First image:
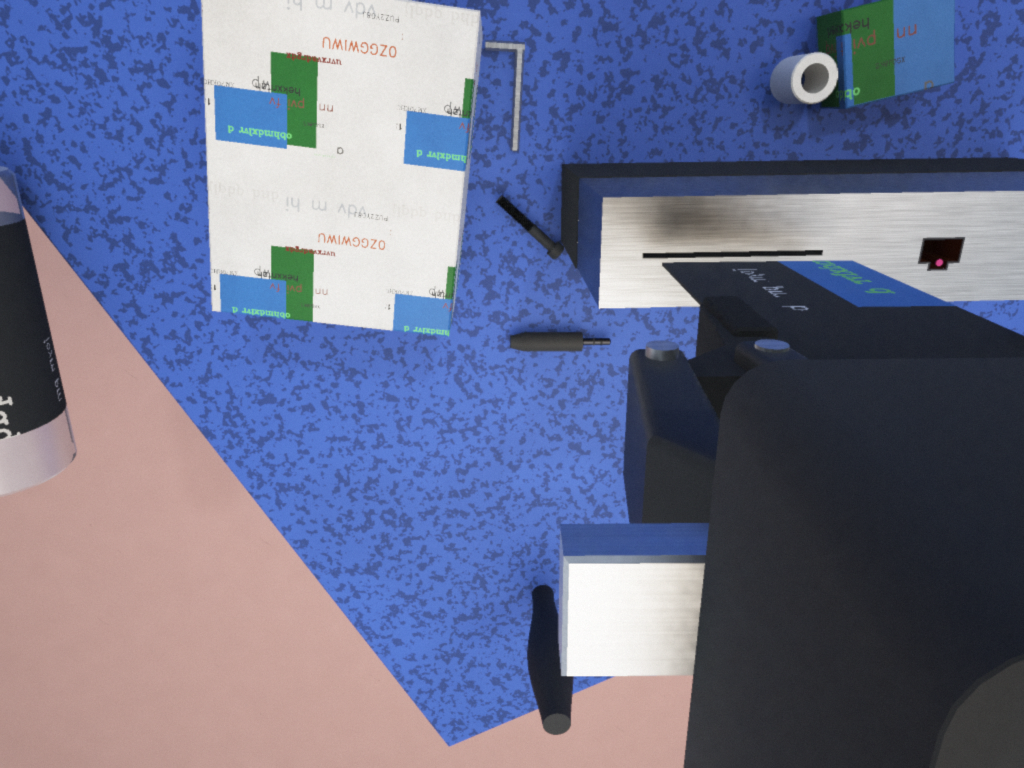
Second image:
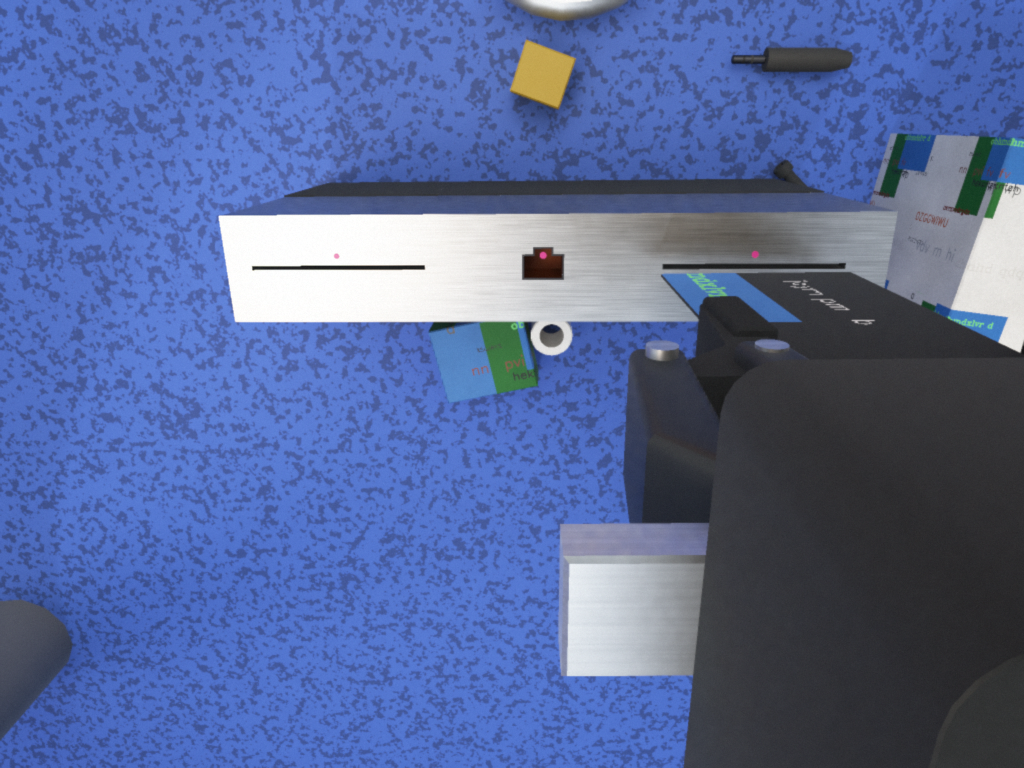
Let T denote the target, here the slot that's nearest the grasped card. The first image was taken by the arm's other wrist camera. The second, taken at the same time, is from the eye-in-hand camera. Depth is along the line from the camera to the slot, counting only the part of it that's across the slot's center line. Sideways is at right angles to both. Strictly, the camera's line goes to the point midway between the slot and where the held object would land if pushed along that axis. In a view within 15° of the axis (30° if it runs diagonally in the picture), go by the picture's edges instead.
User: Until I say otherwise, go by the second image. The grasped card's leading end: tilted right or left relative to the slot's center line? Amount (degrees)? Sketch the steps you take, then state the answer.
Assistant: Leading end at [755, 274]
50 mm back along its center line: [827, 322]
If it were straight, that would be at [819, 320]
The difference has a component of 8.3 px right
At about 4.61 px/mm, that's 8.3 / 4.61 = 1.8 mm
Its back end leans asin(1.8 / 50) = 2° that way, so its leading end points left
Final answer: Left, 2°
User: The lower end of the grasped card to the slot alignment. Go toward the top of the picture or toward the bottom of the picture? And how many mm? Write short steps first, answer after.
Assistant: Leading end at [755, 274], slot at [753, 266]
Gap along the axis ≈ 12.0 mm
Pushed straight in, it lands at [743, 266]
Its miss has a component of 0.2 px toward the top of the picture
Scale that way ≈ 3.3 px/mm
Offset = 0.2 / 3.3 = 0.1 mm
Final answer: Down, 0.1 mm
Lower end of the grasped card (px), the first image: [756, 262]
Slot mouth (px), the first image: [732, 254]
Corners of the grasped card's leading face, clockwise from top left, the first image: [666, 262], [846, 260], [846, 263], [666, 265]
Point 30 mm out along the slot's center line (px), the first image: [770, 277]
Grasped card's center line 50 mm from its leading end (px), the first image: [829, 308]
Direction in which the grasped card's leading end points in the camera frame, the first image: [0.01, -0.36, 0.93]
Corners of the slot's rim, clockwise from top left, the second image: [664, 263], [843, 263], [842, 268], [664, 269]
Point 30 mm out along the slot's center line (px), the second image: [785, 288]
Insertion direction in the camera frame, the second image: [0.04, -0.35, 0.93]
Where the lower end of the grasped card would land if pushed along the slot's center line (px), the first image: [742, 254]
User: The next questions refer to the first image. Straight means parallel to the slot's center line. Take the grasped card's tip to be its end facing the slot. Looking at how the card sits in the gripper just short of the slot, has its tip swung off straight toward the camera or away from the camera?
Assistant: Its tip has swung 2° away from the camera.
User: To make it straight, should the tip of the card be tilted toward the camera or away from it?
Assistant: The tip should be tilted 2° toward the camera.
